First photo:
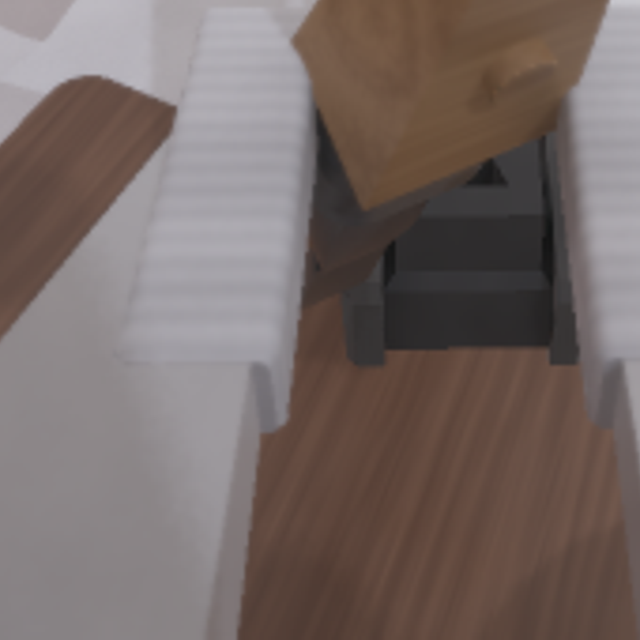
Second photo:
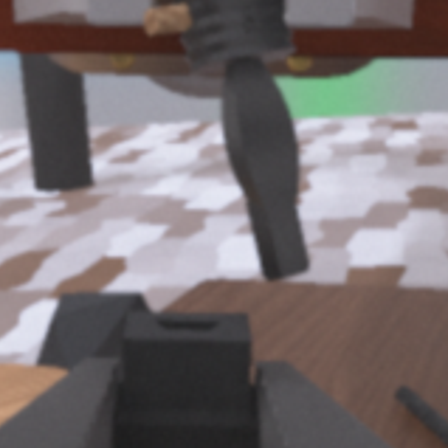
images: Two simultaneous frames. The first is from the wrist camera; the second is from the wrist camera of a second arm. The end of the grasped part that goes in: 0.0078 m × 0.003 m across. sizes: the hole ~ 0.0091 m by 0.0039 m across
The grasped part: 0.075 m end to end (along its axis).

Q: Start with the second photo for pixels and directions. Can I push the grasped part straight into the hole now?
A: Not yet. Tilt the grasped part's rear end 15.5° right and 12.8° closer to the camera, pivoting on its tip. Roll it 29.0° clockwise, as seen from its rear end. Shift the grasped part 14 mm left and 16 mm closer to the camera. Then slide it straight in.
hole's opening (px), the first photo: (468, 172)
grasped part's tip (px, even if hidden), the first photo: (324, 285)
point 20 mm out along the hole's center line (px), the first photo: (470, 45)
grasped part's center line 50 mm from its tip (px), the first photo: (457, 26)
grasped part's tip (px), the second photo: (291, 276)
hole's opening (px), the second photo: (188, 325)
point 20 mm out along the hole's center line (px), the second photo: (190, 172)
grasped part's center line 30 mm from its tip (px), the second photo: (244, 67)
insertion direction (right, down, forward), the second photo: [-0.01, 0.93, 0.37]
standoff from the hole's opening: 3 mm
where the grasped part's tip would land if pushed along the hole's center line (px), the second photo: (290, 293)
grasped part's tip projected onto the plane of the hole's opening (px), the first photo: (325, 301)
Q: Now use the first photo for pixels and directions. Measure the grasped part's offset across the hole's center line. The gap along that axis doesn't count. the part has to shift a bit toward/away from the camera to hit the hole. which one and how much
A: away, 14 mm
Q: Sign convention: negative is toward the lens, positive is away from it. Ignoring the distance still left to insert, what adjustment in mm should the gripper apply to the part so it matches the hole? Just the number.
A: 14
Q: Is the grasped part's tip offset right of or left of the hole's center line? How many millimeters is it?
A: left, 16 mm
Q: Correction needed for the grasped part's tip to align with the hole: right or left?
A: right
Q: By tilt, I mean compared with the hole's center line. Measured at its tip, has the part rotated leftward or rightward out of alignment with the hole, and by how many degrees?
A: Leftward, 14.0°
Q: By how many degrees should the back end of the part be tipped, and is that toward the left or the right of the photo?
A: 14.0°, toward the left.
